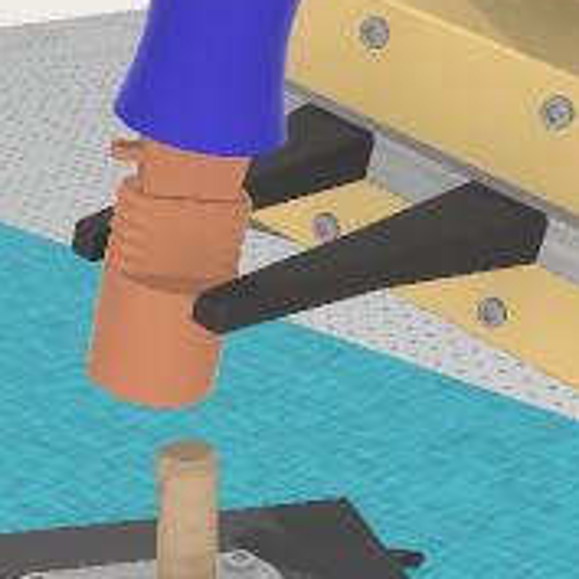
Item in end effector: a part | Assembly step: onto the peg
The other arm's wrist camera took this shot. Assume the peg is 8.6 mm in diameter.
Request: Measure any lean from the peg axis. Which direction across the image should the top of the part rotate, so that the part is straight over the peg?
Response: Left

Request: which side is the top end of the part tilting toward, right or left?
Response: right

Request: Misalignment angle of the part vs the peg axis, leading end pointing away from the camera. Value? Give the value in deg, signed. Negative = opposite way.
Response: 9

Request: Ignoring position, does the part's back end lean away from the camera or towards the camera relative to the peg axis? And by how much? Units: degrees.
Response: Towards, 9°

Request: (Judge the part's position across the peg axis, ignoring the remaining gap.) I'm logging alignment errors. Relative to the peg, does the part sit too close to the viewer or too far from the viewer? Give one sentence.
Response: It sits too far from the viewer.

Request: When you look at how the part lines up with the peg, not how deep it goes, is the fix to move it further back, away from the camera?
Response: No

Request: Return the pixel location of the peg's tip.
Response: (186, 450)

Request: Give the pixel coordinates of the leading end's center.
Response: (150, 374)

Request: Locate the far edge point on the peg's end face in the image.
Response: (186, 439)

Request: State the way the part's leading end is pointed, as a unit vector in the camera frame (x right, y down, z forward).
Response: [-0.19, 0.82, 0.54]

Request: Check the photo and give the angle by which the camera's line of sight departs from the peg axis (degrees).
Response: 66°

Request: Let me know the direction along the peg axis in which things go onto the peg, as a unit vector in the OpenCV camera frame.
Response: [-0.01, 0.91, 0.40]

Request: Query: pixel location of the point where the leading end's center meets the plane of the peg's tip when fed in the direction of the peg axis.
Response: (150, 444)
